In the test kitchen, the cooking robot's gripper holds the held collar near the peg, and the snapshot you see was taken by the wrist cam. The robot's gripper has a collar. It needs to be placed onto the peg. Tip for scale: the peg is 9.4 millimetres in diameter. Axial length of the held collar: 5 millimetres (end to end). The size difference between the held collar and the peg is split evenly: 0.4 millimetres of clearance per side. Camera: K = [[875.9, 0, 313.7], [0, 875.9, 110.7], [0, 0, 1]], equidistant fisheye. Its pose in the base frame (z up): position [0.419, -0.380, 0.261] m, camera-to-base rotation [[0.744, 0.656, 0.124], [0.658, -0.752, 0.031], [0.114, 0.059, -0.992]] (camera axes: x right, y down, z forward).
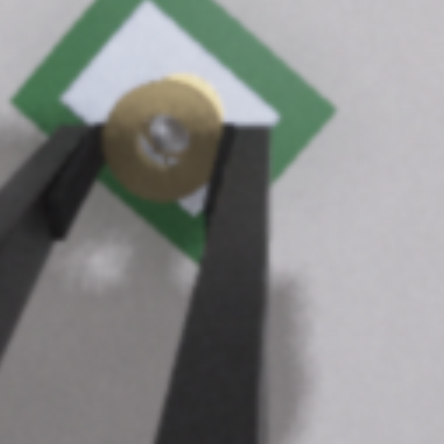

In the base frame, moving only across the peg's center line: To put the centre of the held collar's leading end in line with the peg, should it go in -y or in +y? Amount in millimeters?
+y, 0.2 mm
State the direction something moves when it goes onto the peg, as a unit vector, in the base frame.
[0.00, 0.00, -1.00]
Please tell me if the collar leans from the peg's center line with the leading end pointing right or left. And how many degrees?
Can't tell exactly from this view: somewhere between 5.0 deg left and 29.0 deg right. A closer look or another angle would help.
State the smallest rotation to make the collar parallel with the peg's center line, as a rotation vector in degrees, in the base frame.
[-6, 4, 0]
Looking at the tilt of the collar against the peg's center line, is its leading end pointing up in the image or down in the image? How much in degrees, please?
Unclear from this view: probably between 15.0 deg up and 18.0 deg down. A closer look or another angle would help.
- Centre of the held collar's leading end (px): (166, 138)
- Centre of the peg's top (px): (172, 131)
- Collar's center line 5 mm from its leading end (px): (162, 141)
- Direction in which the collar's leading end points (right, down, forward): [0.00, -0.09, 1.00]
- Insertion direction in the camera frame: [-0.11, -0.06, 0.99]
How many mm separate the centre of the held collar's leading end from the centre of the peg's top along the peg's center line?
Can't tell exactly from nearly end-on: roughly 11 to 30 mm. A look from the side would help.
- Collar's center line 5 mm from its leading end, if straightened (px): (165, 140)
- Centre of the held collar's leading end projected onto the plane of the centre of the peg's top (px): (170, 131)
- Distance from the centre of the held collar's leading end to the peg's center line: 0.3 mm
